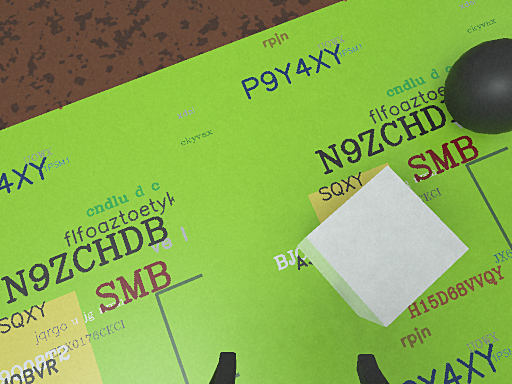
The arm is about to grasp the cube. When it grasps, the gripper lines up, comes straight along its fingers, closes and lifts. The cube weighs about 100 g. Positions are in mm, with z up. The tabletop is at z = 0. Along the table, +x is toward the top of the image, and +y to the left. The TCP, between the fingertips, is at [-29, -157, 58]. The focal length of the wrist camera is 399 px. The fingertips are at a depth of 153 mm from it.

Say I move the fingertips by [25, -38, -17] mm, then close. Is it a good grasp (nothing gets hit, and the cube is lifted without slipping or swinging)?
No

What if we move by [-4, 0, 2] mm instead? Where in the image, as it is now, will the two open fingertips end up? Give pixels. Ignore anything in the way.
[235, 372] and [358, 374]

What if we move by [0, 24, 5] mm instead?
[170, 362] and [293, 364]
